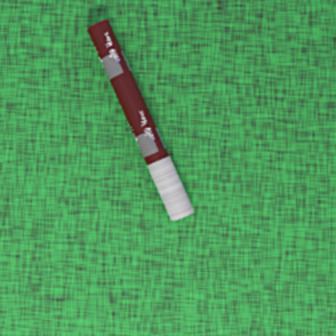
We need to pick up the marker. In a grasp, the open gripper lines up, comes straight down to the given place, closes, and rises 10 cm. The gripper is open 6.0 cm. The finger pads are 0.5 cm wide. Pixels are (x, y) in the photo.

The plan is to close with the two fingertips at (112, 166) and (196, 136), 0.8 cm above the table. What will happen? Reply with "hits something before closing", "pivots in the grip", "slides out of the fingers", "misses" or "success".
success
